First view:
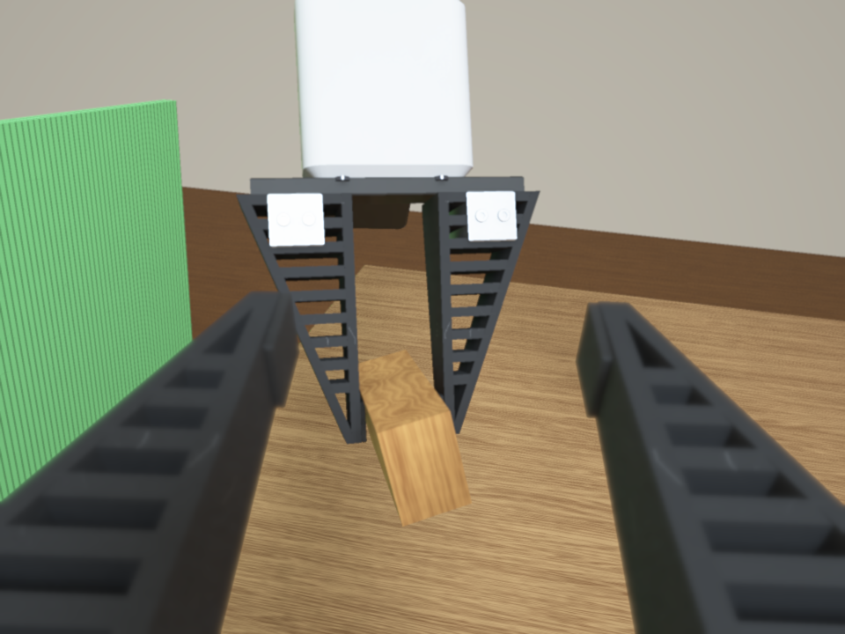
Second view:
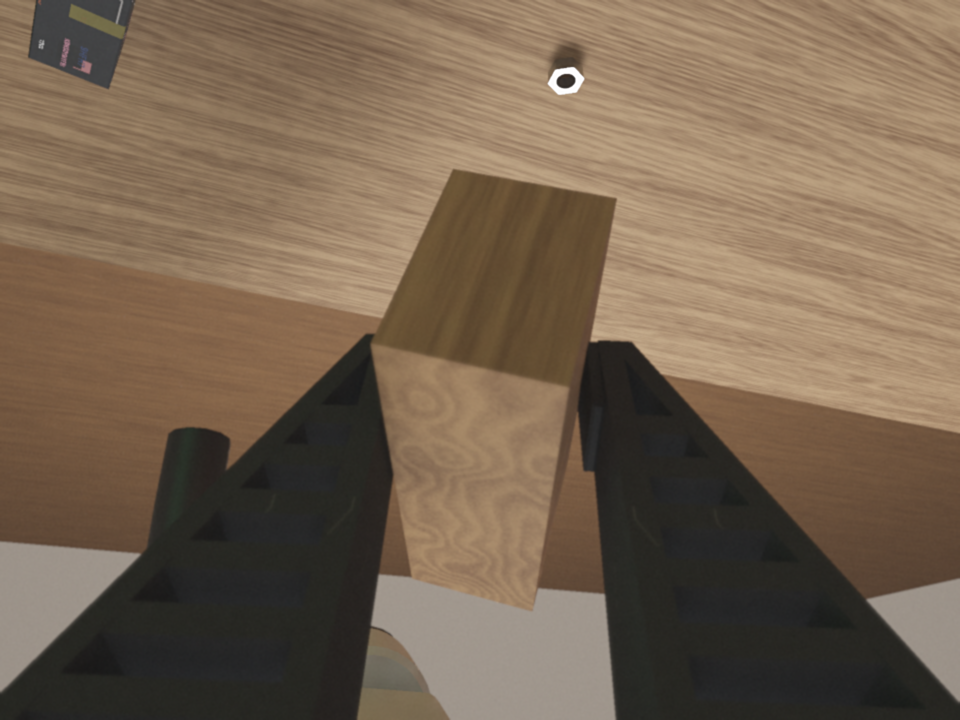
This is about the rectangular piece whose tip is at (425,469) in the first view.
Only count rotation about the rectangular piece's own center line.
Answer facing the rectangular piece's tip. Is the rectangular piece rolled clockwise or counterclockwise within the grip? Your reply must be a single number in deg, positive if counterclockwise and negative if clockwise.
13
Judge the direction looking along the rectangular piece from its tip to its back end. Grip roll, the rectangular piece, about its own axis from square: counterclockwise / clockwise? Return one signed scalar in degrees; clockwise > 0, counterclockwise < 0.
-13
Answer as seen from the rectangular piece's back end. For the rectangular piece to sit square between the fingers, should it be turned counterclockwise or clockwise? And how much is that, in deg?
13 degrees counterclockwise
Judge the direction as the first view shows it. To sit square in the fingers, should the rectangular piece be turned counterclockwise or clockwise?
Clockwise
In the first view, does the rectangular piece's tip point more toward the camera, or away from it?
Toward
